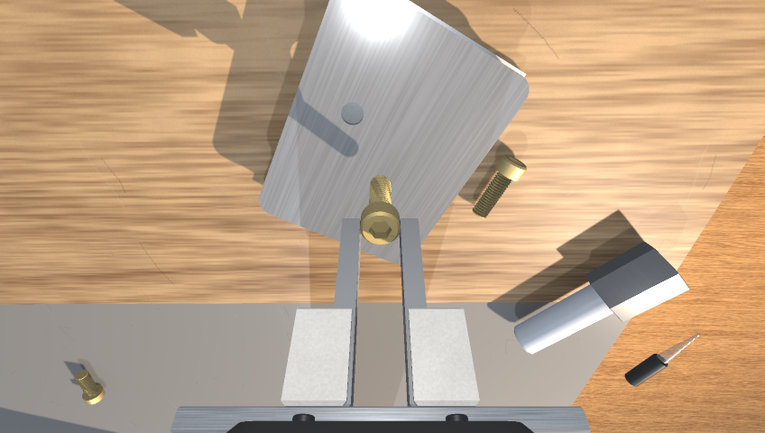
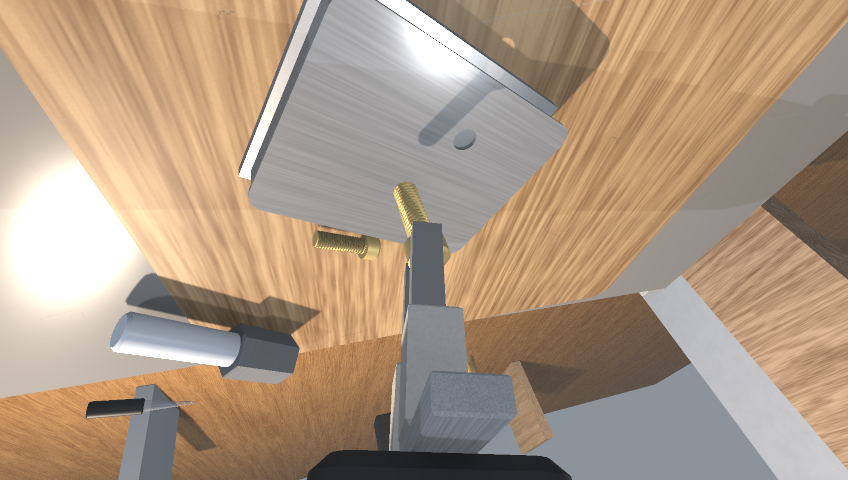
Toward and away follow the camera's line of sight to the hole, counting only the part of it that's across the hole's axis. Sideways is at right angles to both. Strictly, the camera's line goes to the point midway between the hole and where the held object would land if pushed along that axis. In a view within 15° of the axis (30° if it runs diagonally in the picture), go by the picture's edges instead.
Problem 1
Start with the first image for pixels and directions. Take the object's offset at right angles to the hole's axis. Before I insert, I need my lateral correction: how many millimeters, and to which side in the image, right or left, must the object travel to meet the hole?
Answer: 16 mm, left

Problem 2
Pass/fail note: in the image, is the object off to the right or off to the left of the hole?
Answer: Off to the right

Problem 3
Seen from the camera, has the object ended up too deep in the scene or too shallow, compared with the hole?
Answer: Too deep

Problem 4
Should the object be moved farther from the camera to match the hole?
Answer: No
